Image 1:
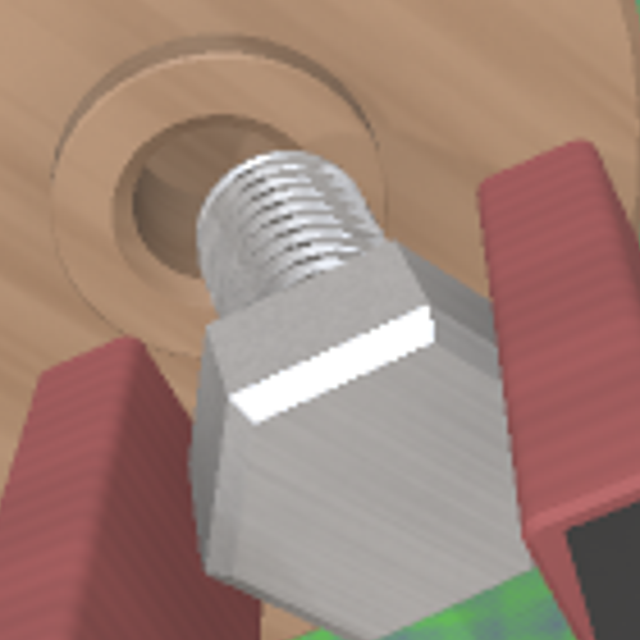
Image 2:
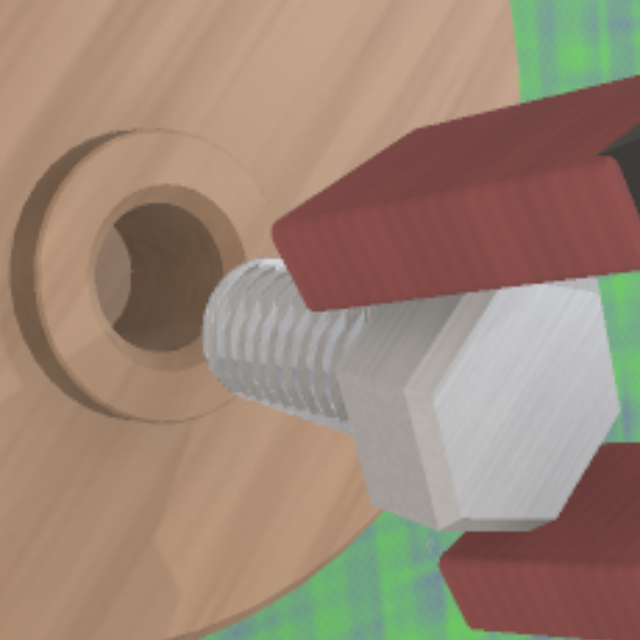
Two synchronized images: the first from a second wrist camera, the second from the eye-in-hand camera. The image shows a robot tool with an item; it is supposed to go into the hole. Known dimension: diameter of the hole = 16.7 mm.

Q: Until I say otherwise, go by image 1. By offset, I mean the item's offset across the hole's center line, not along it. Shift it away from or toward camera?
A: Away
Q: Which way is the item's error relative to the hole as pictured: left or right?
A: Right
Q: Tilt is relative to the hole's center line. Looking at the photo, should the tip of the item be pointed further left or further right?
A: It should be pointed further right.
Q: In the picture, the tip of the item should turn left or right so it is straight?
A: right
